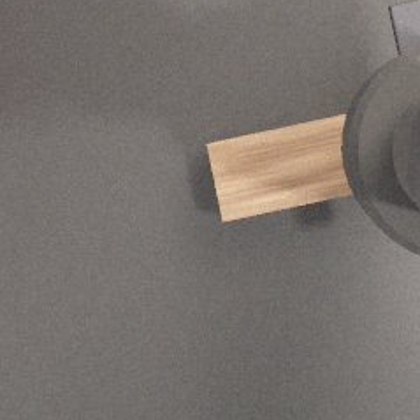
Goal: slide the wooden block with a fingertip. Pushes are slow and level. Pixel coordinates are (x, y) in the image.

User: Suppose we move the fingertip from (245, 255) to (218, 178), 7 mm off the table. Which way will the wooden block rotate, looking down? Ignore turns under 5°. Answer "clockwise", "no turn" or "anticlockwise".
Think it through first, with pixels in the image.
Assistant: In the image, it goes mostly up.
The center of mass is at (294, 164).
The push's line passes left of the center of mass.
Pushing up, left of the center of mass, turns it clockwise.
Answer: clockwise
